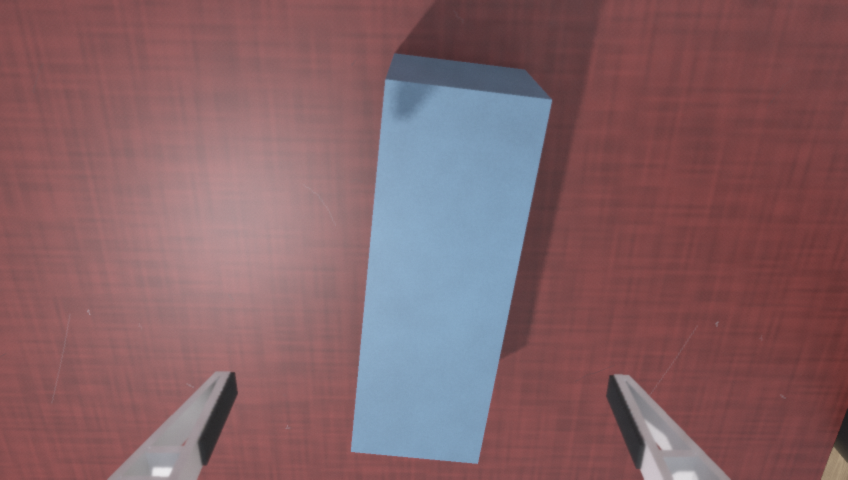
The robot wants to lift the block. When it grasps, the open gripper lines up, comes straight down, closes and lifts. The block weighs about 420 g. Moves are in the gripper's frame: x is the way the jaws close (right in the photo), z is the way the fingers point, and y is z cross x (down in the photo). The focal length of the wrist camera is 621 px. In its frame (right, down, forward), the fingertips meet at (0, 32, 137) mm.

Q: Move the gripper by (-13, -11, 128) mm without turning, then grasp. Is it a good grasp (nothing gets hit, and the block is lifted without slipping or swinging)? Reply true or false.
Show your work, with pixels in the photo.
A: Open fingertips: (290, 162) and (494, 164)
Their height above the table: 14 mm
Way in: a finger hits the block at (507, 211).
Answer: false

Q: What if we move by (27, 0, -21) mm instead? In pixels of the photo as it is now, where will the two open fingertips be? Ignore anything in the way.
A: (345, 453) and (777, 457)

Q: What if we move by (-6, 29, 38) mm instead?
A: (264, 381) and (541, 383)

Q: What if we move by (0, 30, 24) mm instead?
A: (273, 416) and (570, 418)
